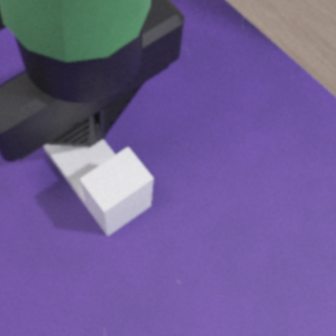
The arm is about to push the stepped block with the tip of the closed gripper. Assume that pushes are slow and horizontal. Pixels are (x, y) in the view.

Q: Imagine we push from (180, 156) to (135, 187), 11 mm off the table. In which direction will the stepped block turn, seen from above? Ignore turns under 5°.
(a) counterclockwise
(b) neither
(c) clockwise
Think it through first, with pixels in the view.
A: In the view, it goes mostly left.
The center of mass is at (107, 182). Projected to the push's height, it's at (108, 187).
The push's line passes below the center of mass.
Pushing left, below the center of mass, turns it clockwise.
Answer: c
